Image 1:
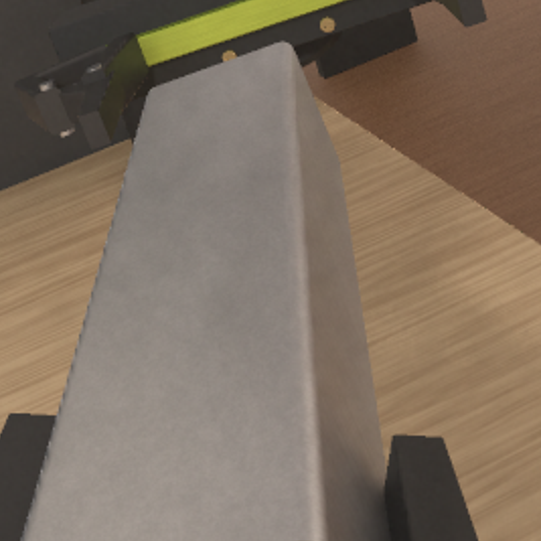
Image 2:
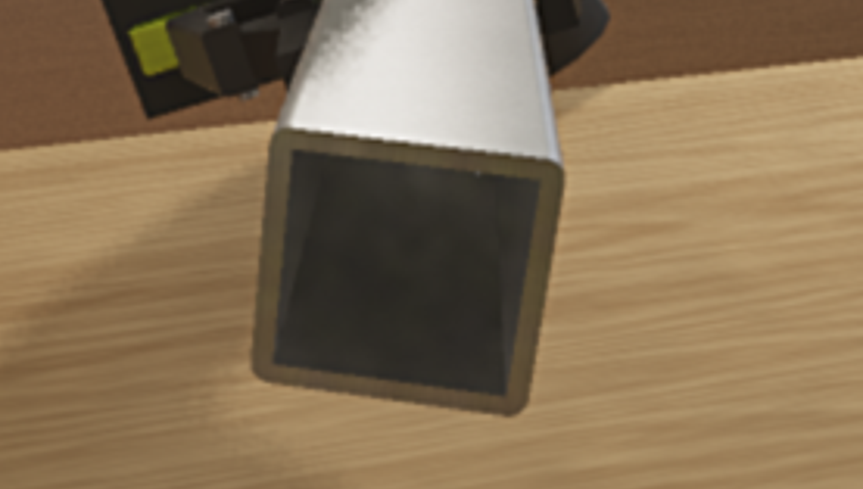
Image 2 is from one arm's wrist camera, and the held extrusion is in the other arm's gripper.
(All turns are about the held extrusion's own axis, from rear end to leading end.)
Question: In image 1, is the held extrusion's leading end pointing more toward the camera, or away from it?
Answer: away
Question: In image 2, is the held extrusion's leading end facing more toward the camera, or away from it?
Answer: toward
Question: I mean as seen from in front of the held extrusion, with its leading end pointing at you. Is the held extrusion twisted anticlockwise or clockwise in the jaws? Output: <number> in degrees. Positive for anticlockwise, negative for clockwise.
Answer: -24
